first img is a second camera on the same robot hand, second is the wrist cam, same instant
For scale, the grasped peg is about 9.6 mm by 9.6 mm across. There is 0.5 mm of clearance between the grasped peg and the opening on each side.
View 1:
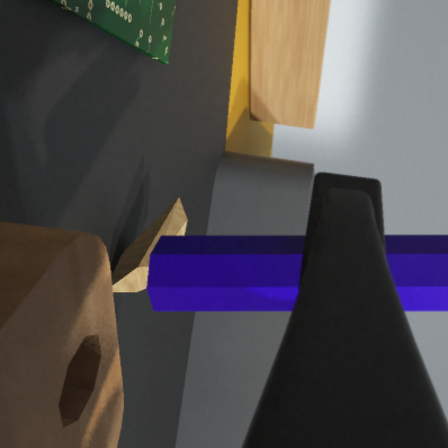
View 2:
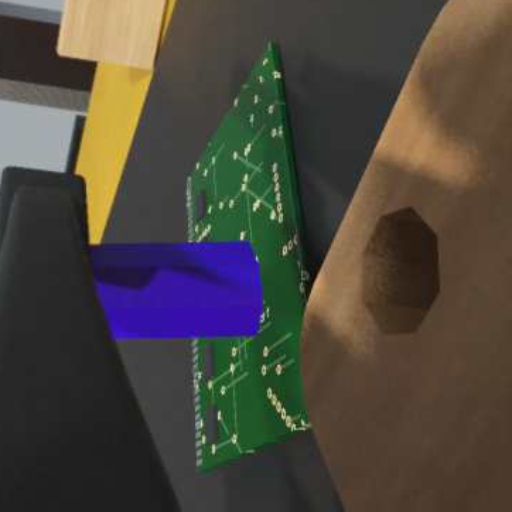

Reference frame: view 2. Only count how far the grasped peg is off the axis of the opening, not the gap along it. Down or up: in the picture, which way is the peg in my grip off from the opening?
down
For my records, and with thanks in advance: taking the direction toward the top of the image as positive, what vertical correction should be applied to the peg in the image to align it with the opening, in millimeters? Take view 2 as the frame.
+3.6 mm
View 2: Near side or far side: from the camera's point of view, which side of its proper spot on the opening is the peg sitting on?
Far side
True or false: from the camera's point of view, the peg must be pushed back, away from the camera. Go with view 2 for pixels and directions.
False
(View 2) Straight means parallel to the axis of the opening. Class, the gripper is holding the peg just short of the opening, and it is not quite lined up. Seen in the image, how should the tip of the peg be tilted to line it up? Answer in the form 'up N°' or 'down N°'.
down 9°
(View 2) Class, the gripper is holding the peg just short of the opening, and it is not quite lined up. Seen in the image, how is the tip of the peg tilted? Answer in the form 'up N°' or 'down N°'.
up 9°
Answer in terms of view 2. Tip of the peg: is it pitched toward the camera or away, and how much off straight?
Toward, 5°
